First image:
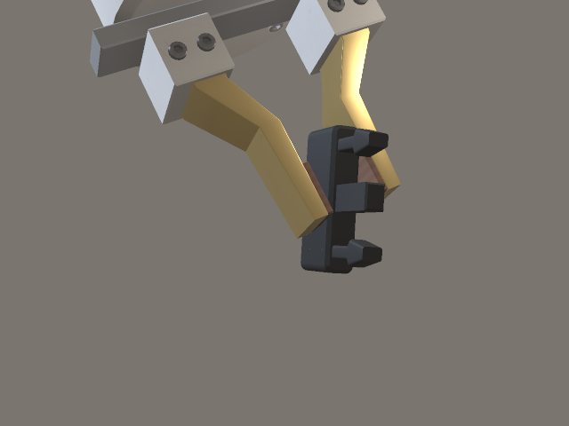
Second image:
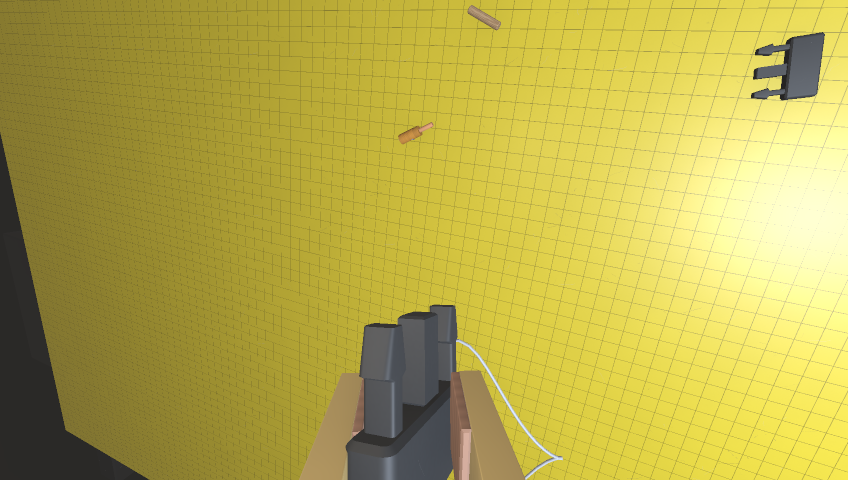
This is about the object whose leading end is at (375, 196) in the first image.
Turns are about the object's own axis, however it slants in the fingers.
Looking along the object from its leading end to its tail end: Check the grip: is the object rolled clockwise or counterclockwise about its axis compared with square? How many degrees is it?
clockwise, 24°

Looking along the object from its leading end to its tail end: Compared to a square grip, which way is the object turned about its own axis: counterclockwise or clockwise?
clockwise

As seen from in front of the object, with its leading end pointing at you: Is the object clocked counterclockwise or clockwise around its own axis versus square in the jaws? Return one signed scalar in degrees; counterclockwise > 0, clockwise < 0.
-24

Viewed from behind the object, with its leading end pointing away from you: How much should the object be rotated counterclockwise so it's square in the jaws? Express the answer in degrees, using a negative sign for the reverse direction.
-24

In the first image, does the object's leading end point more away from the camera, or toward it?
toward
